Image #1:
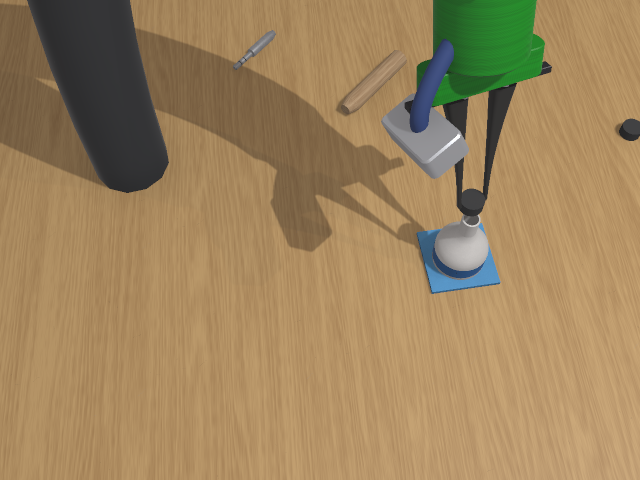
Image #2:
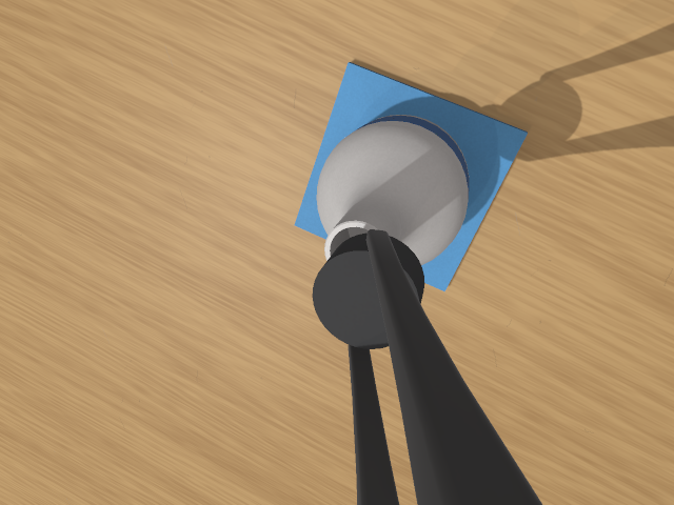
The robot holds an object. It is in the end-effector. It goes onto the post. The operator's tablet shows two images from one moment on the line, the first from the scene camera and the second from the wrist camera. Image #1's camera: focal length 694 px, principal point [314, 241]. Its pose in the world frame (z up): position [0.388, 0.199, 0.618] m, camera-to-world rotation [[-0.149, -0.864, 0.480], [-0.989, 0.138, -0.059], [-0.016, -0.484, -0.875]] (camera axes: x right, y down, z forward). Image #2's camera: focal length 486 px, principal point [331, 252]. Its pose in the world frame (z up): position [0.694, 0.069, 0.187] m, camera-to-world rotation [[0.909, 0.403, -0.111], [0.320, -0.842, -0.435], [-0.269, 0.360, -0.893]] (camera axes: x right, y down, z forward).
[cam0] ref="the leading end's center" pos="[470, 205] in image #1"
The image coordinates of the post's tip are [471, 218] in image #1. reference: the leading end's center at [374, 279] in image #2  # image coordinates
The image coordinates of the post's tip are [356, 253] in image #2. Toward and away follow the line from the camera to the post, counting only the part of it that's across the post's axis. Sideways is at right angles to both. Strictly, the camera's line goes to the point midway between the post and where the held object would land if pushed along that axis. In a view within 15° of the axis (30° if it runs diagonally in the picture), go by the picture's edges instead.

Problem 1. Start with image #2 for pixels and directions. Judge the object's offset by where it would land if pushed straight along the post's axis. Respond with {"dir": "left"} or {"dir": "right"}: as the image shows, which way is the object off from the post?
{"dir": "right"}
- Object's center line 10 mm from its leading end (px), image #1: [472, 200]
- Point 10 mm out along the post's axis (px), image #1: [473, 213]
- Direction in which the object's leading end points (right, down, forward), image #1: [0.03, 0.48, 0.88]
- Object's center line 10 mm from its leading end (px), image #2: [365, 298]
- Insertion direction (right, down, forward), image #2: [0.27, -0.36, 0.89]
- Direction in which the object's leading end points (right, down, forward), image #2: [0.27, -0.35, 0.90]
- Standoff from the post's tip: 11.3 mm
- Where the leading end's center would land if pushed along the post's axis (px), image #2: [383, 260]
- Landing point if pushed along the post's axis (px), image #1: [468, 212]
